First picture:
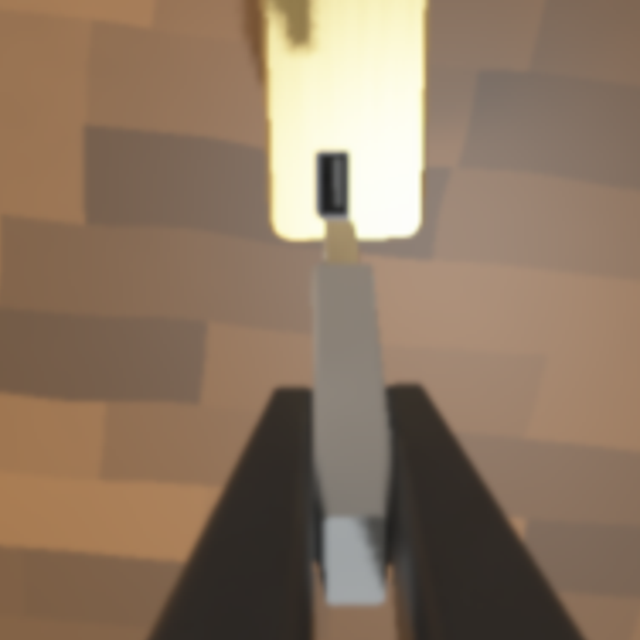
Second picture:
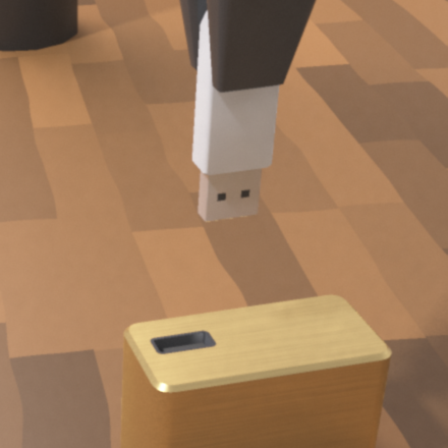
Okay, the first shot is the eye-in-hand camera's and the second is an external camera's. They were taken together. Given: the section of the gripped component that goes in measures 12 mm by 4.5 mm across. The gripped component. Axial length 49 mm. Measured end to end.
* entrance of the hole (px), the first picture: (333, 184)
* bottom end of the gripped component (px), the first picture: (340, 255)
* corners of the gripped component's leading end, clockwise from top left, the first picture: (323, 218), (356, 217), (356, 291), (324, 291)
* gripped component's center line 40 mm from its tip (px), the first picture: (351, 487)
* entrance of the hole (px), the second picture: (182, 342)
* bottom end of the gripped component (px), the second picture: (227, 214)
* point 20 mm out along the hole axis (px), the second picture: (187, 268)
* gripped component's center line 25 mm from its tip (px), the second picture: (235, 107)
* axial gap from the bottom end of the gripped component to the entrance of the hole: 32.6 mm
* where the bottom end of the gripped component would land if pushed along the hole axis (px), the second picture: (217, 337)
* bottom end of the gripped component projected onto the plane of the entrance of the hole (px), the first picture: (334, 142)
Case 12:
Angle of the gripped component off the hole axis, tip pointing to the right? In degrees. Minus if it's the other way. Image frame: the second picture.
0.0
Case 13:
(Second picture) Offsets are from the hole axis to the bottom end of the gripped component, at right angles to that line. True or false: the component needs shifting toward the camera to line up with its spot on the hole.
True
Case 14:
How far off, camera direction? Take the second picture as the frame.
3.0 mm too far from the camera.
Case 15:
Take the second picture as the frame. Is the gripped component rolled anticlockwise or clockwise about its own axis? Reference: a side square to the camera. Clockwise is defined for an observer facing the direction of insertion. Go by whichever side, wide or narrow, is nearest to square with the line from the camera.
anticlockwise
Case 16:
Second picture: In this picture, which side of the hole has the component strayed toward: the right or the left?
It has strayed toward the right.
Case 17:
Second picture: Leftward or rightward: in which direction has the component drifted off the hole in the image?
Rightward
